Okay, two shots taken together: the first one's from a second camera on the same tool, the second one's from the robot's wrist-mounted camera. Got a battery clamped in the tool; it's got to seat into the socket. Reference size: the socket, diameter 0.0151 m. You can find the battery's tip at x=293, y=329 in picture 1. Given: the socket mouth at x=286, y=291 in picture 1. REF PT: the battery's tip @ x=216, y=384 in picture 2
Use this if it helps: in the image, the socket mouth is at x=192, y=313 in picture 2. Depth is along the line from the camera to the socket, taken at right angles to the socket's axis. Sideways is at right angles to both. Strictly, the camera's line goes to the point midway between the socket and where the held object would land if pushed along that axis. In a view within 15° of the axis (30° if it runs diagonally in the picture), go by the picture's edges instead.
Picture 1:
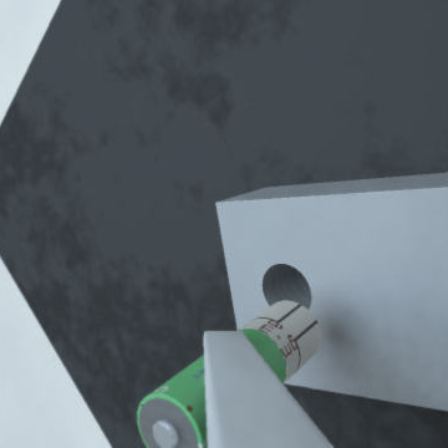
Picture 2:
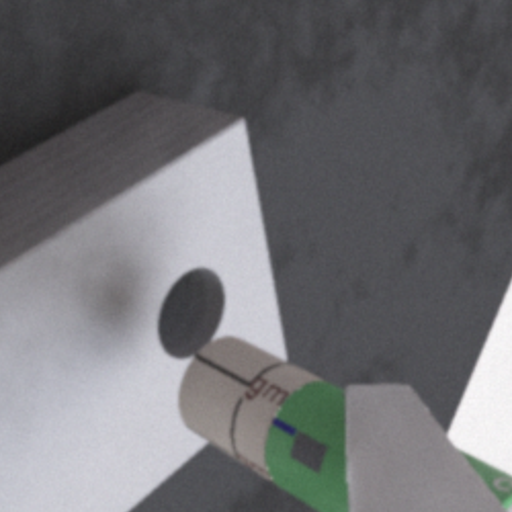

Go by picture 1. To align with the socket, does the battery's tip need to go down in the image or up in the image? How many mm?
up, 8.7 mm
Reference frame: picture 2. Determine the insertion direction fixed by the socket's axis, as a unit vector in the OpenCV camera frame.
[-0.71, -0.16, 0.69]
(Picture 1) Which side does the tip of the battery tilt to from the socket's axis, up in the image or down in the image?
up
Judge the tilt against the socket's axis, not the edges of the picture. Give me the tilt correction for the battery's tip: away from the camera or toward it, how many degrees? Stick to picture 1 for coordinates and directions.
Toward the camera, 3°
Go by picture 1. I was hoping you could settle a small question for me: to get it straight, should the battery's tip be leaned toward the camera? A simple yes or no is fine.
Yes
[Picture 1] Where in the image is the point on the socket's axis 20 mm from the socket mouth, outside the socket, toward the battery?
x=242, y=313
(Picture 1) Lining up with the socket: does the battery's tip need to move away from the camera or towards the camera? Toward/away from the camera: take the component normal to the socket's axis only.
away
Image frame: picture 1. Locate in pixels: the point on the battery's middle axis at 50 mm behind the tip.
x=167, y=433
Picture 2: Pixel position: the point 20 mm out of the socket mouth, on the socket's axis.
x=286, y=354
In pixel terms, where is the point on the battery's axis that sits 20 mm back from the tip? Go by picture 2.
x=317, y=441
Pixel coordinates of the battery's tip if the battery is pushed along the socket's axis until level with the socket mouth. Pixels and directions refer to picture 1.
x=333, y=305
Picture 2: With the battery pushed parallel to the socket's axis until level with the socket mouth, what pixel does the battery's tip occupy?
x=128, y=341
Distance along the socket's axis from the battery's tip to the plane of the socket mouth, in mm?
18.8 mm
